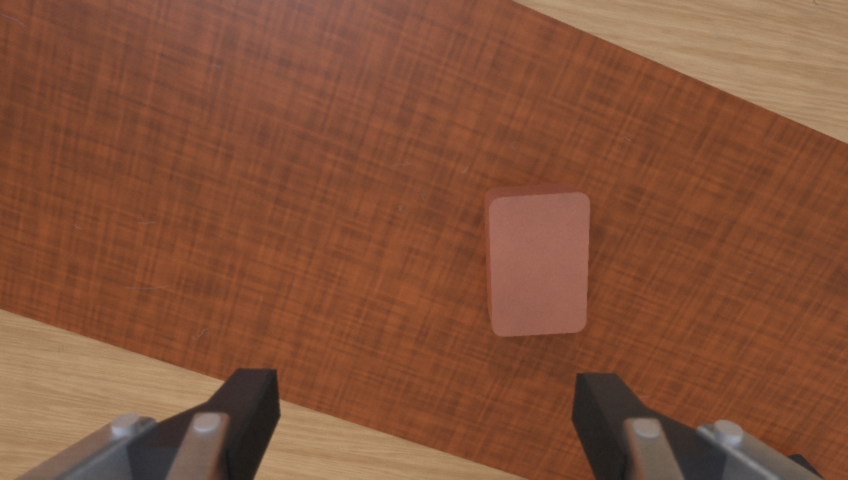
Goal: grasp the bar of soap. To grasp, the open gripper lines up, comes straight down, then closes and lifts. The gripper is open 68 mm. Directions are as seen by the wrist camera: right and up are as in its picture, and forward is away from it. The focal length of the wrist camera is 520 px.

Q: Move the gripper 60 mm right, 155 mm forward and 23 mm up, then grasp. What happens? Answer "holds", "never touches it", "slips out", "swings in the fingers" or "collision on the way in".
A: holds
